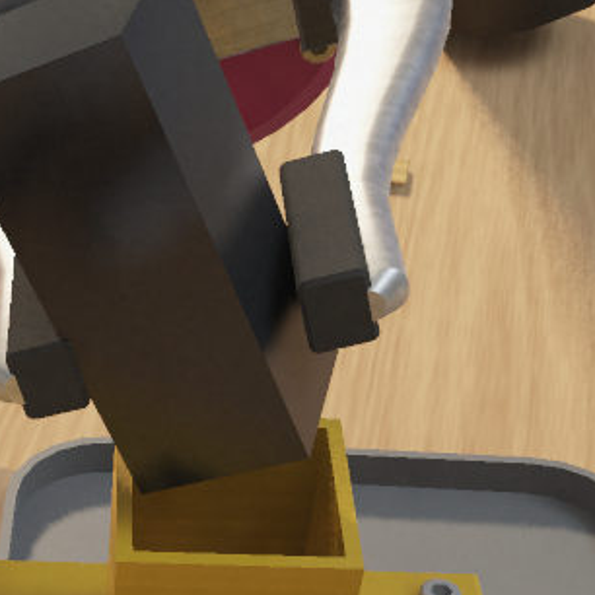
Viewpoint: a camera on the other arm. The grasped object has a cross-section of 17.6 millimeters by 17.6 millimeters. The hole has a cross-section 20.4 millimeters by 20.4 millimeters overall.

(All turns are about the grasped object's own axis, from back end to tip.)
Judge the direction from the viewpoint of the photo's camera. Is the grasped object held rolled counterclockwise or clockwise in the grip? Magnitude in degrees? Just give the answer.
14 deg clockwise
